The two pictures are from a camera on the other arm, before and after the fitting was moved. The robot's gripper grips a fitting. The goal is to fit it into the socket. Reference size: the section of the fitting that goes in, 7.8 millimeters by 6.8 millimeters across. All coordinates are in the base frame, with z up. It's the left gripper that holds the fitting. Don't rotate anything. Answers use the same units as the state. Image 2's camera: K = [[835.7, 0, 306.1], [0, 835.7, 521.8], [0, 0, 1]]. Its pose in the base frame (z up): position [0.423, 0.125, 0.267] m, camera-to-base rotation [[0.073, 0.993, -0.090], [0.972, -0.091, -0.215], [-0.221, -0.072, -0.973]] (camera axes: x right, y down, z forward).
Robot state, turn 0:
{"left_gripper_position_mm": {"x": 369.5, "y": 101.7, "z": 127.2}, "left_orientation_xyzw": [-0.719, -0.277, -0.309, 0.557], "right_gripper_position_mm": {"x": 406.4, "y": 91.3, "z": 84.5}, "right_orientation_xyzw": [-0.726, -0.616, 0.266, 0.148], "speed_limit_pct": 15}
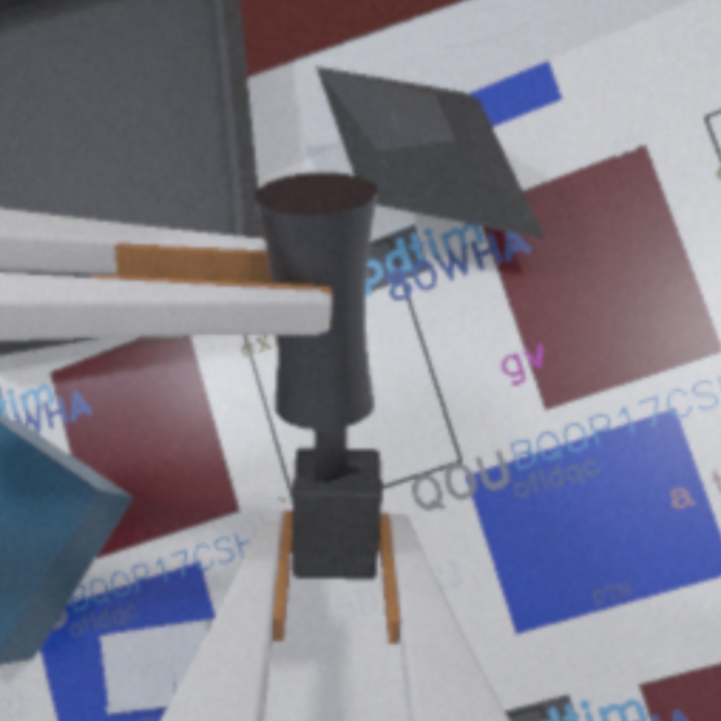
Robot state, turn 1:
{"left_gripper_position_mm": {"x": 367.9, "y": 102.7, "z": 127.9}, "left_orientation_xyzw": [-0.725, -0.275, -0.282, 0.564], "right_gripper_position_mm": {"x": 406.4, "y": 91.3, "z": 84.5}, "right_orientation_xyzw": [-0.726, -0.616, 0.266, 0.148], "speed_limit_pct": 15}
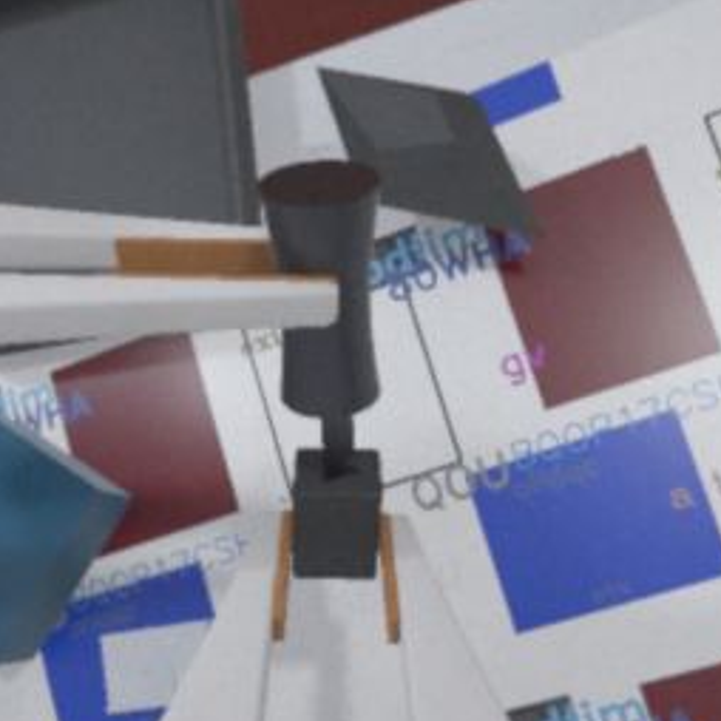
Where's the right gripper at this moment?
{"x": 406.4, "y": 91.3, "z": 84.5}

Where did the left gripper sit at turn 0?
{"x": 369.5, "y": 101.7, "z": 127.2}

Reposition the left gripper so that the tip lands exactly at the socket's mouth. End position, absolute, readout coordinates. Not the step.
{"x": 370.1, "y": 102.7, "z": 124.0}

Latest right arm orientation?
[-0.726, -0.616, 0.266, 0.148]
